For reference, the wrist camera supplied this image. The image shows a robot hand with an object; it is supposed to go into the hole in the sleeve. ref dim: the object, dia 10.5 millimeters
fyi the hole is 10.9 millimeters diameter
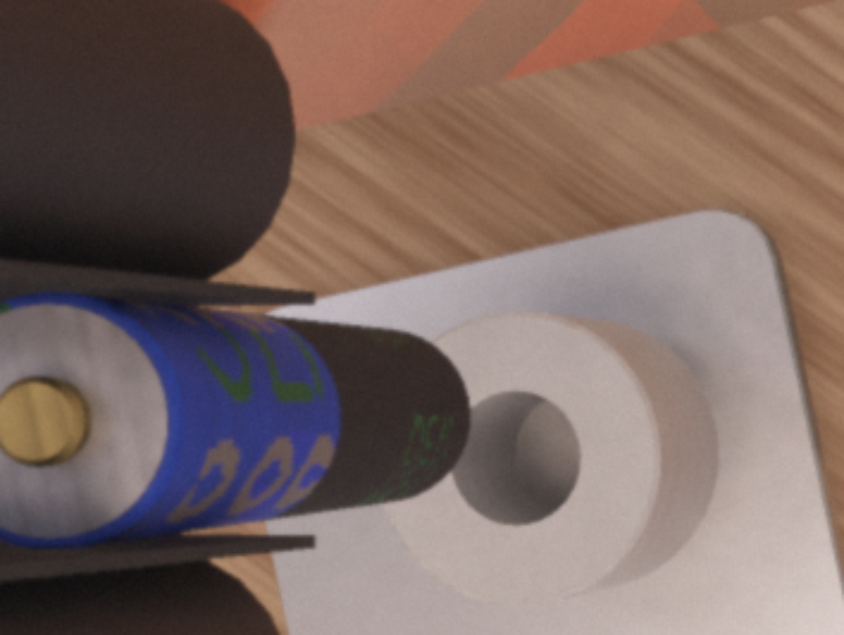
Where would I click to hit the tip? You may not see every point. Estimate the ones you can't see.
(385, 415)

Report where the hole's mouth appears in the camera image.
(515, 458)

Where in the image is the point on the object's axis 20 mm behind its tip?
(264, 417)

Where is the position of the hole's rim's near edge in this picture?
(581, 456)

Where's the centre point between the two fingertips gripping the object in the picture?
(181, 420)

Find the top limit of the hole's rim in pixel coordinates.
(513, 390)

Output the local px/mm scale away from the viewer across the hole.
12.0

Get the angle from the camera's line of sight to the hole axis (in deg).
21.2

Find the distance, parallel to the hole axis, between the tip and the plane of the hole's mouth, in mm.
44.2 mm

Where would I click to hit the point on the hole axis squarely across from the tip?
(242, 473)

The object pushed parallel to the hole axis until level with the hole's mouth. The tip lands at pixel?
(624, 414)

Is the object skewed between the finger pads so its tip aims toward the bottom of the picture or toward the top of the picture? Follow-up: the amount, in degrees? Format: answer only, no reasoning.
0.4 degrees up

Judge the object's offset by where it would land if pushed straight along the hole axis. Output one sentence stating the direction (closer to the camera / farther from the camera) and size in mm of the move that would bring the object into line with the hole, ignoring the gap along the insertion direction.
Move it 9.1 mm farther from the camera.

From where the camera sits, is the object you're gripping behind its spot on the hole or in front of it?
In front

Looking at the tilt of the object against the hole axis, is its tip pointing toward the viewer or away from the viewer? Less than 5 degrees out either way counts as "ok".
away

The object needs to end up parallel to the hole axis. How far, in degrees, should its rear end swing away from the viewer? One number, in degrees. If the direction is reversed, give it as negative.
7.2

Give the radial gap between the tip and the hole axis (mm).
9.7
